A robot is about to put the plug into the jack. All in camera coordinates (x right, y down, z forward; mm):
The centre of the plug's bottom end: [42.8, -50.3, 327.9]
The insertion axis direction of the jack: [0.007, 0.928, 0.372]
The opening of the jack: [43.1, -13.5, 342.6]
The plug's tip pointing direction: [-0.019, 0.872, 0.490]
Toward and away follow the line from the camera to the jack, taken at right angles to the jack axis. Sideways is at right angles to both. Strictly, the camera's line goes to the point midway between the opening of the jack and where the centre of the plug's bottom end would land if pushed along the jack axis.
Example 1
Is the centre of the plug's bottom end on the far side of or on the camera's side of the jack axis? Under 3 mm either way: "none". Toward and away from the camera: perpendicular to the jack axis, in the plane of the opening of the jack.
none

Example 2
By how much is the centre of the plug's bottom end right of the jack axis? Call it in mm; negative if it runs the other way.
-0.1

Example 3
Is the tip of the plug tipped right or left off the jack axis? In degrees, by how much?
left, 2°

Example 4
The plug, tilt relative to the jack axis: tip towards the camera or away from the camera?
away
